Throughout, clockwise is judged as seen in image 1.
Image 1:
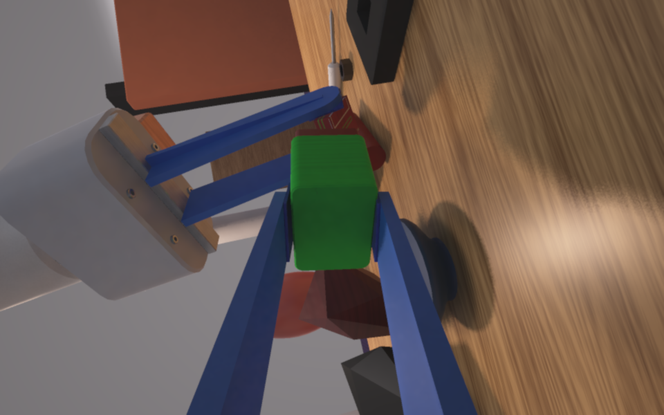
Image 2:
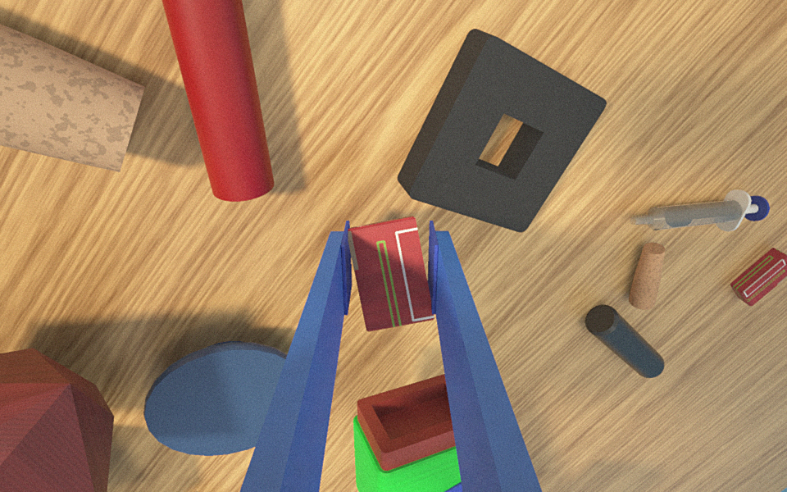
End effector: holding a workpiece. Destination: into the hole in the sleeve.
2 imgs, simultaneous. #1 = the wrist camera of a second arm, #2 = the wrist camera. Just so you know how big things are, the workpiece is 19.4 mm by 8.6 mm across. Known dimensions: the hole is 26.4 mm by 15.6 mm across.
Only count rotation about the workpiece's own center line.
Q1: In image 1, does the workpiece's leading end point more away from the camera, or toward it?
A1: Toward
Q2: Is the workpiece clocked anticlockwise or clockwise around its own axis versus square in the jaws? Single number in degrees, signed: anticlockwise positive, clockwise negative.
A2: 2
